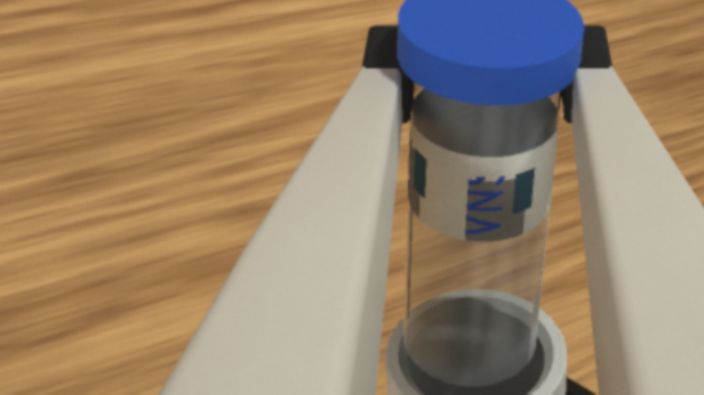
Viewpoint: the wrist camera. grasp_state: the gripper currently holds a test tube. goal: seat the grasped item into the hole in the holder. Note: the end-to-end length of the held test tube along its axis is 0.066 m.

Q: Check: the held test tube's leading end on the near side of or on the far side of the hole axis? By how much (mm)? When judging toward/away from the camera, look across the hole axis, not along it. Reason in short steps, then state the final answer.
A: Tip at (469, 339), hole at (476, 350)
Gap along the axis ≈ 0.8 mm
Pushed straight in, it lands at (469, 342)
Its miss has a component of 7.9 px to the far side
Scale that way ≈ 4.11 px/mm
Offset = 7.9 / 4.11 = 1.9 mm
=> far side, 1.9 mm
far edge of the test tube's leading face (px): (469, 298)
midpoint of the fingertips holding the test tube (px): (487, 50)
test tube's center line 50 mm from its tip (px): (485, 107)
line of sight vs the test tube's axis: 45°
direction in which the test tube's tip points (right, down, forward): [-0.06, 0.89, 0.46]
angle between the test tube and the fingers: 90°
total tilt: 3°
